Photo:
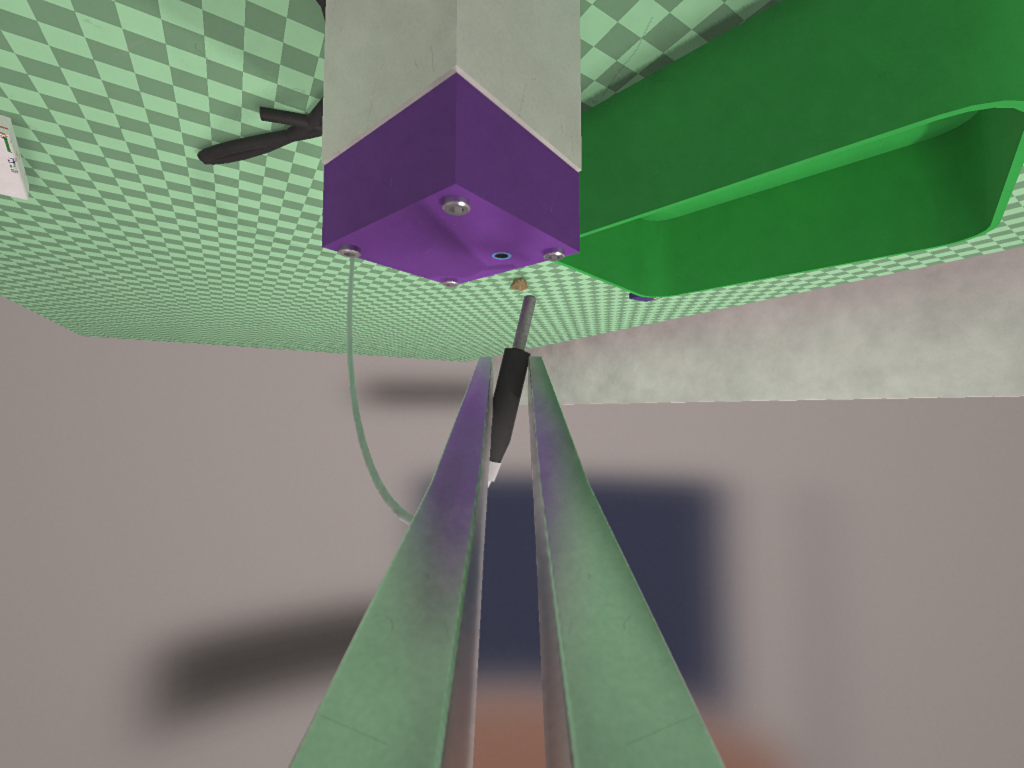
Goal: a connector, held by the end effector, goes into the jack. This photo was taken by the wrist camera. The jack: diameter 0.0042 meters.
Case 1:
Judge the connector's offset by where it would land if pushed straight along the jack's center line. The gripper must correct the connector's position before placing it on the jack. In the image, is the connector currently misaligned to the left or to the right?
To the right

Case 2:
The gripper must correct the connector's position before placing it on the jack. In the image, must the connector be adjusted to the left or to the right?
To the left

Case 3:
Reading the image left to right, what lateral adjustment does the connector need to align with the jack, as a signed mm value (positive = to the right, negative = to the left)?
-9.0 mm

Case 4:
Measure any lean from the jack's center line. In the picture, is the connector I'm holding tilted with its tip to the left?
No

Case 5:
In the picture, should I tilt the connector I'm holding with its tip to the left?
Yes

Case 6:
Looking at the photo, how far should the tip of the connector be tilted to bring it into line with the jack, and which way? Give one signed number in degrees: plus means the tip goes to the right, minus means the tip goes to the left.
-13°

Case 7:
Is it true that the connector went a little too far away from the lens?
Yes
